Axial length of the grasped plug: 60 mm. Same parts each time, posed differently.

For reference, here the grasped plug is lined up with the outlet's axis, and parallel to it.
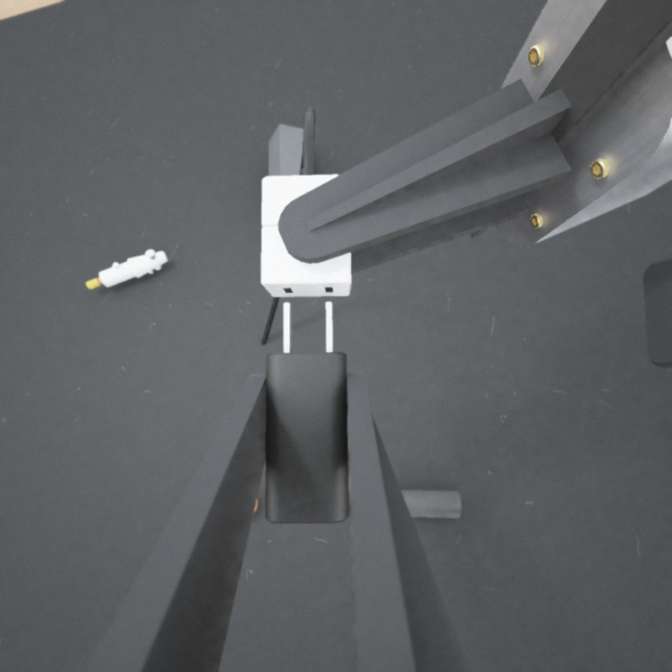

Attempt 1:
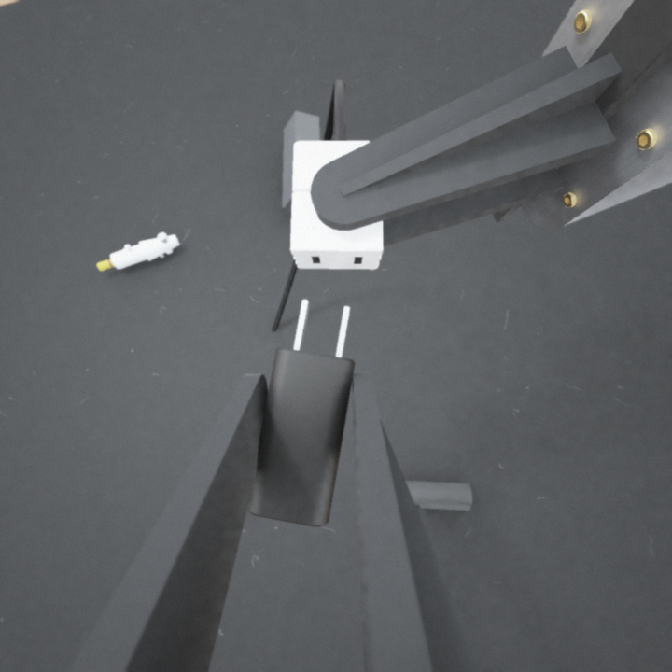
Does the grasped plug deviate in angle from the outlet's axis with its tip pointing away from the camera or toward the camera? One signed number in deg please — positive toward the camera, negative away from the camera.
1
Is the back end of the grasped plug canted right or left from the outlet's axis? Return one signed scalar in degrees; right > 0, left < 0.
-9
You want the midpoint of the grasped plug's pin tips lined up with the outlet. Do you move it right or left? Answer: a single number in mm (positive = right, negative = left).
2.9
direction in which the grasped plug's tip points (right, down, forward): [0.17, -0.98, 0.11]
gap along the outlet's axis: 12.9 mm

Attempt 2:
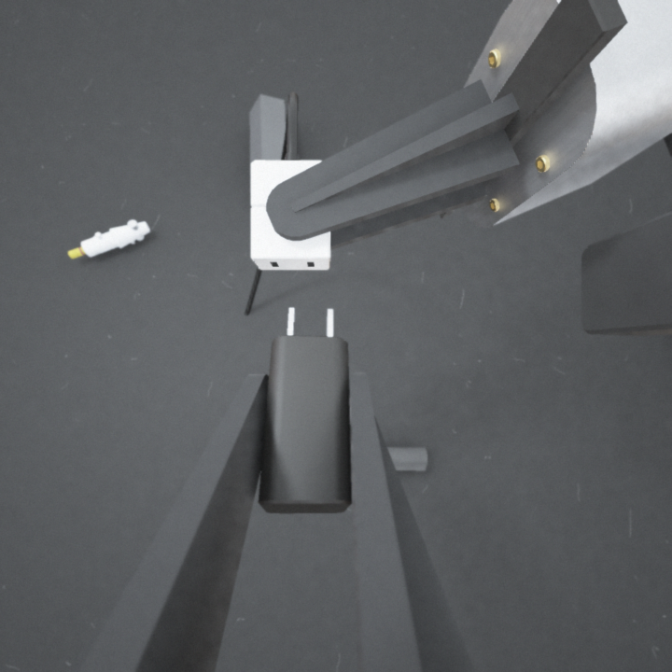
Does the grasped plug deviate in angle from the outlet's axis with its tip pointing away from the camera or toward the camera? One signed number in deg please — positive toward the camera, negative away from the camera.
-27
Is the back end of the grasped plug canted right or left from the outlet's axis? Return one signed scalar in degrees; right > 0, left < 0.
-2
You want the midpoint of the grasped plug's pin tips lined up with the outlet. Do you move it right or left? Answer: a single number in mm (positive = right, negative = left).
-6.1
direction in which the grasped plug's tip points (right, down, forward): [-0.01, -0.87, 0.50]
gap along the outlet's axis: 17.7 mm

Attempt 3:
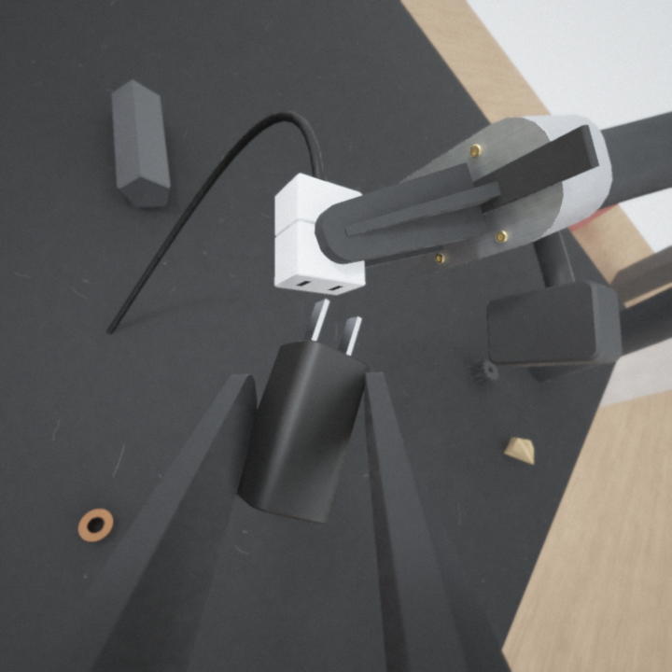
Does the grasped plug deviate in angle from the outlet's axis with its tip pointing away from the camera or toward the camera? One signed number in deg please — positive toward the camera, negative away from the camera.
-10
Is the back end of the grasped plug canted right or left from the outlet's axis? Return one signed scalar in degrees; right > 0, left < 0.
-18
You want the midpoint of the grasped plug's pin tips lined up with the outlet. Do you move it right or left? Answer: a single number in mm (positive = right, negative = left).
-6.2
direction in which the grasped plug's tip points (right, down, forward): [0.29, -0.91, 0.28]
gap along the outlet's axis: 9.5 mm

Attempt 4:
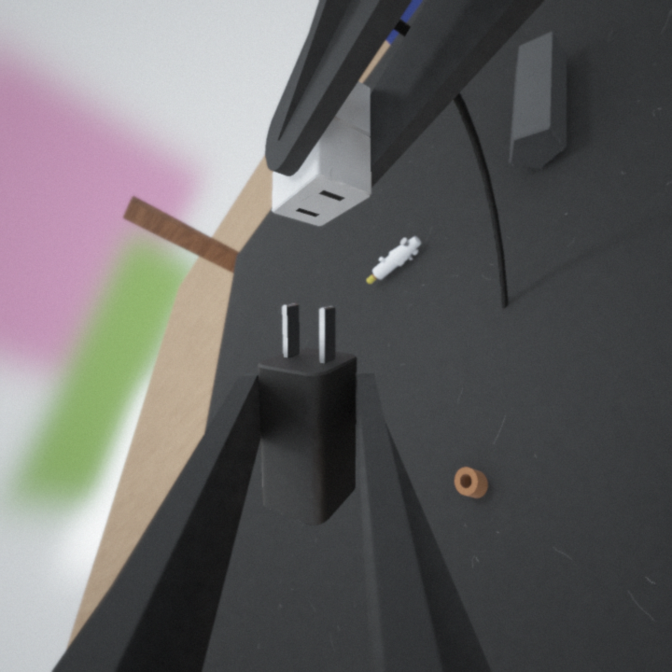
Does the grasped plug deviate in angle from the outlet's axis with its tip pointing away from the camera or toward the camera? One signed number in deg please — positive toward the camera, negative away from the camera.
18
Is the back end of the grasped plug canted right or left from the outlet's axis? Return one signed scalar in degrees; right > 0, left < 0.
1
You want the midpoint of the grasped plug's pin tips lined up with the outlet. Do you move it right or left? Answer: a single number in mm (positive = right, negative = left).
2.7
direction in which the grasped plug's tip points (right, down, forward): [0.00, -0.98, -0.19]
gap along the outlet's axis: 28.6 mm

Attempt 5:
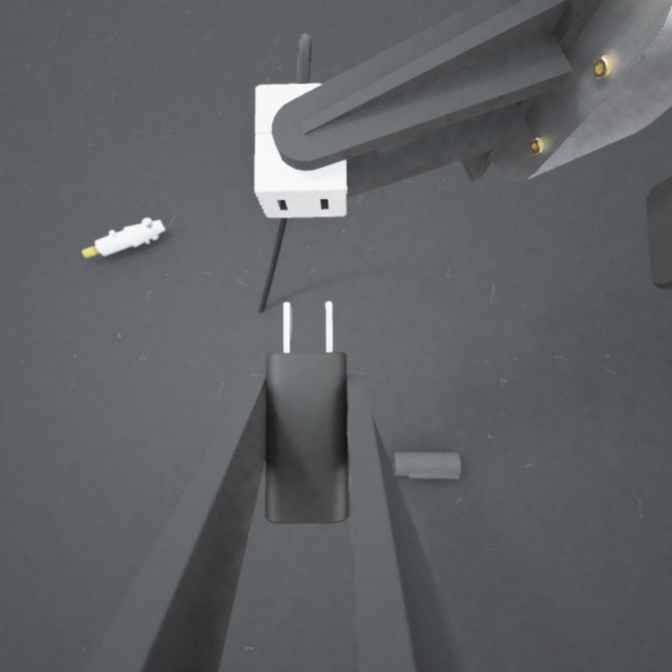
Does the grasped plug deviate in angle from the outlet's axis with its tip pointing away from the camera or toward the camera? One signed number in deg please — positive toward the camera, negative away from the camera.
0
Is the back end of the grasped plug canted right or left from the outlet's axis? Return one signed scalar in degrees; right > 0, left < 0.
0
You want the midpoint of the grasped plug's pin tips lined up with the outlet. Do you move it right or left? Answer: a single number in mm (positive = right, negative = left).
-1.4
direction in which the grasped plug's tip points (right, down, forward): [-0.01, -0.99, 0.12]
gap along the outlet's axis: 29.3 mm

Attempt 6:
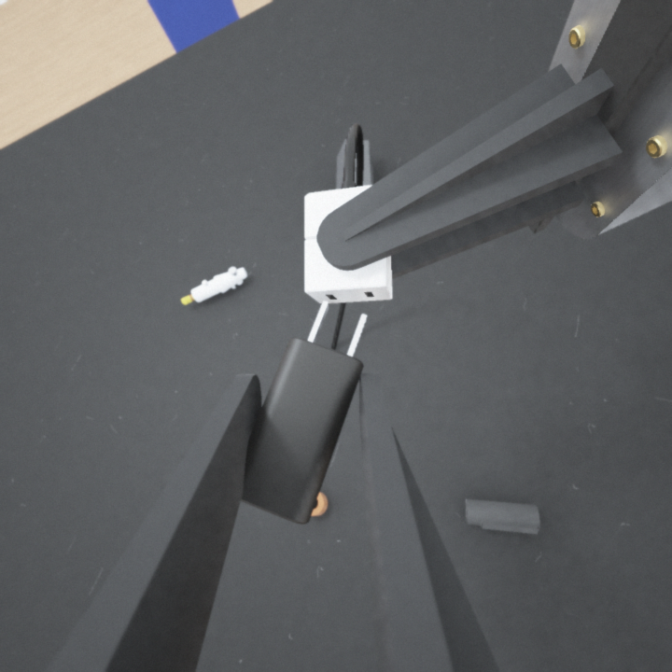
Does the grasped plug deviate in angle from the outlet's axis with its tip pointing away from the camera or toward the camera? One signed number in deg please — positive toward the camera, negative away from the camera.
-8
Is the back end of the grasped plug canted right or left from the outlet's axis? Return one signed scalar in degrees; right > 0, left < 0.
-20
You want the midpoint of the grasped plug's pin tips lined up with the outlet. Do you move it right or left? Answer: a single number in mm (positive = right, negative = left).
1.7
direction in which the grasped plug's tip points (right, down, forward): [0.34, -0.91, 0.24]
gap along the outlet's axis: 5.5 mm

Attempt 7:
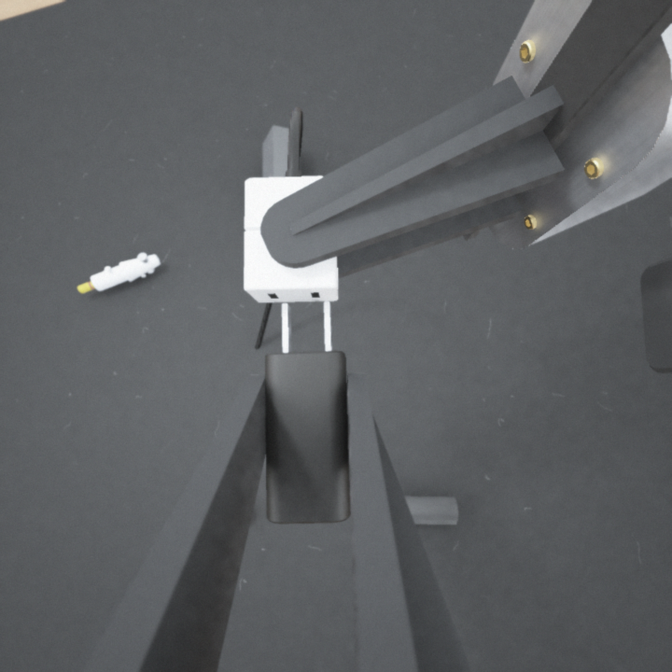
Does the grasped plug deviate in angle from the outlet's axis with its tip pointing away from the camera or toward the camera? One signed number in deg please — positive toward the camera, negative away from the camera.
-1
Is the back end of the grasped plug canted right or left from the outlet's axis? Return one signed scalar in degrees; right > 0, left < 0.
1
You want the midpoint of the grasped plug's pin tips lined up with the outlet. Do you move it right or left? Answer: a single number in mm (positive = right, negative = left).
-3.8
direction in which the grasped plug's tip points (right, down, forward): [-0.03, -0.99, 0.13]
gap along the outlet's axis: 1.7 mm
